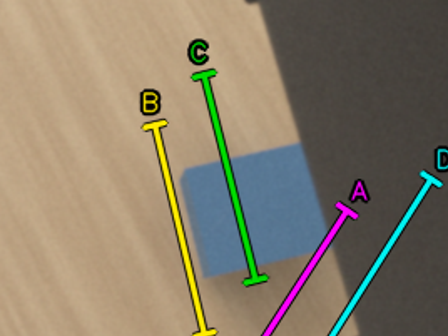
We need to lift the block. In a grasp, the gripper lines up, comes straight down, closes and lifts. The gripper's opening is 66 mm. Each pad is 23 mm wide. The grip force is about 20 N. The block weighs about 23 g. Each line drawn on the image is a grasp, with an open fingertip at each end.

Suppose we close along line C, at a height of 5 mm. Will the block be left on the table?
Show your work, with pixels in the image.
Open fingertips: [204, 74] and [255, 280]
Way in: clear.
The fingers overlap it by 18 mm from their tips.
Width at the pads: 31 mm
Once gripped, the pads press on it head-on.
Weight: about 23 g
Center of mass: [251, 212], 3 mm horizontally from the middle of where it's gripped
The pads can hold that.
Answer: No.
